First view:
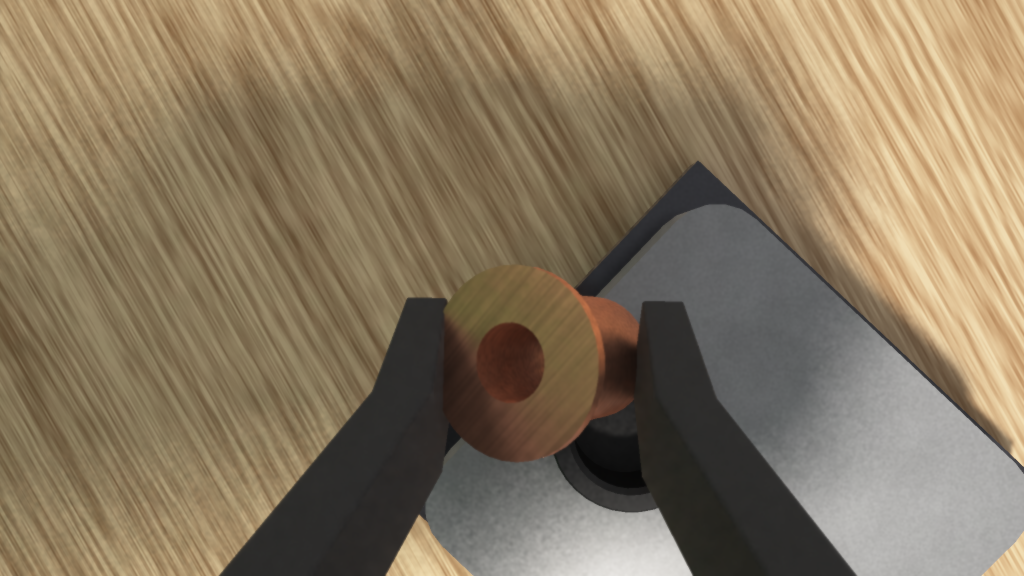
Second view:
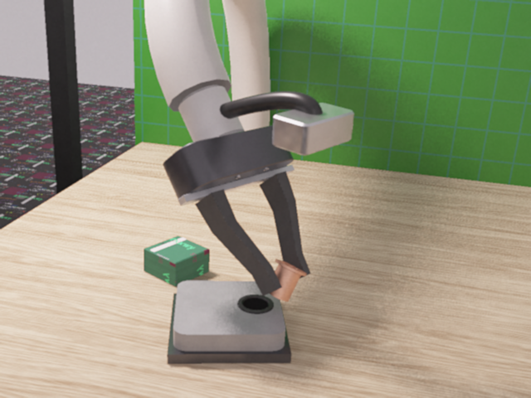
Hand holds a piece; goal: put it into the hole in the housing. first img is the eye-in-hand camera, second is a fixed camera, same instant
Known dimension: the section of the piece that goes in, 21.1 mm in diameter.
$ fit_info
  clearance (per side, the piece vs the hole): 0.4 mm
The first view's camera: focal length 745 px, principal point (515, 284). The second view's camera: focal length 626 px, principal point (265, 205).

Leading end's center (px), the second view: (276, 296)
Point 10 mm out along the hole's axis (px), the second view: (256, 292)
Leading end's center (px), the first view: (592, 356)
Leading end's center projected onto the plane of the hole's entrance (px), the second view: (276, 306)
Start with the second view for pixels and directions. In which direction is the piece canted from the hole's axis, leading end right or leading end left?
Left
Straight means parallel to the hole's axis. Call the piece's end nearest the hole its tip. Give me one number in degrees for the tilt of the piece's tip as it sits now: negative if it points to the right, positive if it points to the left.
+22°
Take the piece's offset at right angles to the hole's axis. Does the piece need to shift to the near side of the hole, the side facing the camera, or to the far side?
far
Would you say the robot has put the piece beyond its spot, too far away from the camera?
No
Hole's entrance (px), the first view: (631, 433)
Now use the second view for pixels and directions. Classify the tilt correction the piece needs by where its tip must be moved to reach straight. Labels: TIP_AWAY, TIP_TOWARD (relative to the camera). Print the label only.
TIP_AWAY
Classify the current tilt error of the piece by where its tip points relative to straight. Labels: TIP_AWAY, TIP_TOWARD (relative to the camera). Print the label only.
TIP_TOWARD
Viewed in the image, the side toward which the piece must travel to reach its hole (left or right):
Left
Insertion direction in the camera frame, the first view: [0.04, -0.03, 1.00]
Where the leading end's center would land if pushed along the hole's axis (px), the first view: (588, 349)
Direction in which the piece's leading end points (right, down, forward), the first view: [0.52, 0.05, 0.85]
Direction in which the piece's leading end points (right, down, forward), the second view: [-0.43, 0.90, 0.01]
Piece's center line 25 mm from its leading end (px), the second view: (289, 269)
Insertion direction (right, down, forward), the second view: [-0.05, 0.93, 0.36]
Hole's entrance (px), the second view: (255, 302)
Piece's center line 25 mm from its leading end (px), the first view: (518, 361)
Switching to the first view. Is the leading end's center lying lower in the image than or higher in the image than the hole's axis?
Higher
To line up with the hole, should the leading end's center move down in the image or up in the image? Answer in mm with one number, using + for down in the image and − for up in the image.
16
